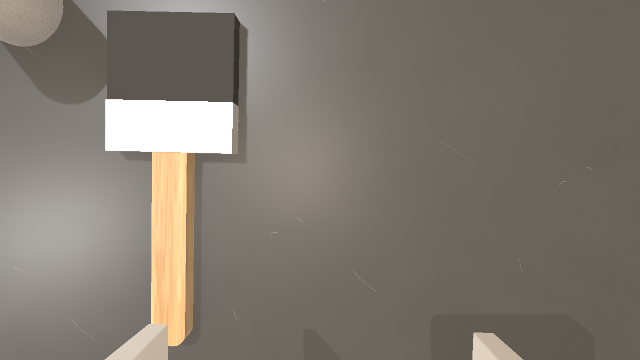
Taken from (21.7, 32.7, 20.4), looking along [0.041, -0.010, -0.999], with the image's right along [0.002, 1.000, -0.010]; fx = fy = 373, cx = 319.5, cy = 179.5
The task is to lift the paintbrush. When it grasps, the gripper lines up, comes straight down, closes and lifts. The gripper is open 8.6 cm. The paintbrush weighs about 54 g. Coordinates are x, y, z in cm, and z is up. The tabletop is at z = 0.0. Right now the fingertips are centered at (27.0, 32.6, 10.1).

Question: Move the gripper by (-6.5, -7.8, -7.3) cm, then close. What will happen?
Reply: The fingers miss it, and close on air.

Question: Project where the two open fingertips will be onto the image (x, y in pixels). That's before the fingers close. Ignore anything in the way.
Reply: (67, 137) and (248, 141)

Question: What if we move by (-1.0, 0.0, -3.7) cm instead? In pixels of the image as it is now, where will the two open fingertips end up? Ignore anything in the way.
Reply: (207, 276) and (434, 282)

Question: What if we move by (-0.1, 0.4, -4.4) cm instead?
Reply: (223, 291) and (438, 297)
